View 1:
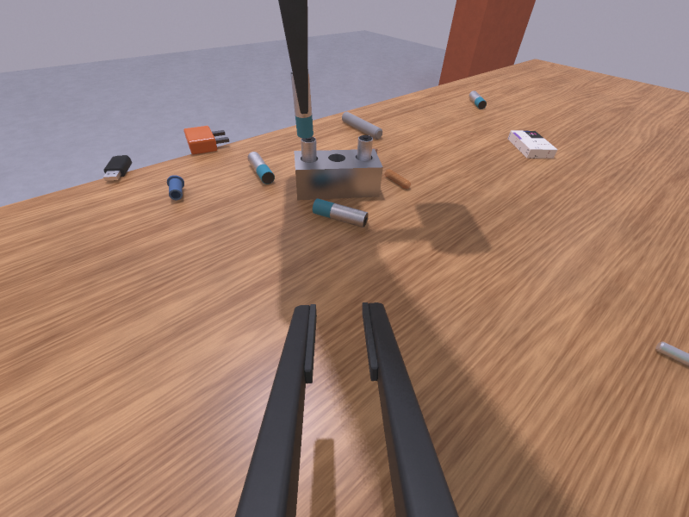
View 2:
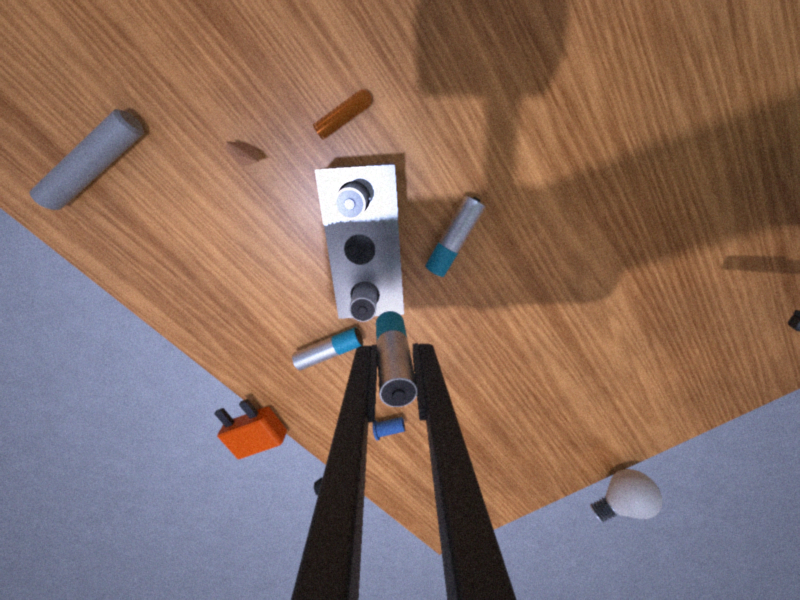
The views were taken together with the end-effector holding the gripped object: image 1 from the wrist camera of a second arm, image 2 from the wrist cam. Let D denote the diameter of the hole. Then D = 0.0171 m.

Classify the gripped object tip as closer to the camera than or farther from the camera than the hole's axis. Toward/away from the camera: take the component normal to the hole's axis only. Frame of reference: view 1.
closer
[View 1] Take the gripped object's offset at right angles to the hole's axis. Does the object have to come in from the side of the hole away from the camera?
No
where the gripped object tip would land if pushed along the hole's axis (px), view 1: [306, 165]
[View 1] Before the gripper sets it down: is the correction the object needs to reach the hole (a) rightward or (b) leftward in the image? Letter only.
a
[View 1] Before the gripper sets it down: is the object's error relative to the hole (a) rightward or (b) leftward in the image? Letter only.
b
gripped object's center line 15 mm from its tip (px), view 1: [303, 117]
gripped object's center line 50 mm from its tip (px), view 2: [398, 393]
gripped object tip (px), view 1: [305, 134]
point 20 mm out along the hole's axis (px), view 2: [356, 261]
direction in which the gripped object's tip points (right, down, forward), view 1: [0.00, 0.69, 0.73]
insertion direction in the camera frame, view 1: [-0.04, 0.73, 0.68]
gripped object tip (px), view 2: [389, 323]
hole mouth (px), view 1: [336, 157]
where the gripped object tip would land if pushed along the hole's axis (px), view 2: [389, 298]
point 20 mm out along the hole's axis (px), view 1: [337, 137]
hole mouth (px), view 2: [359, 249]
